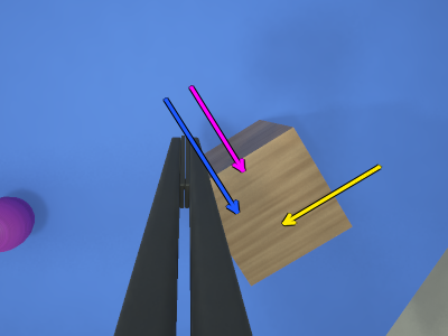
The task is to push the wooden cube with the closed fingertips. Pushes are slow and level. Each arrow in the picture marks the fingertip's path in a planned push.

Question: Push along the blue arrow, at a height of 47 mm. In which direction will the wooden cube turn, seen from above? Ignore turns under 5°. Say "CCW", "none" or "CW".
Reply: CCW

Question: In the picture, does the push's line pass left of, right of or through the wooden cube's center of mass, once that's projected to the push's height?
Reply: Left of it

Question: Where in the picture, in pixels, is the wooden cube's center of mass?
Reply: [255, 189]

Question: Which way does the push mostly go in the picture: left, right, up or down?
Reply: down

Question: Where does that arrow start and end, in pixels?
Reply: From [165, 99] to [236, 211]
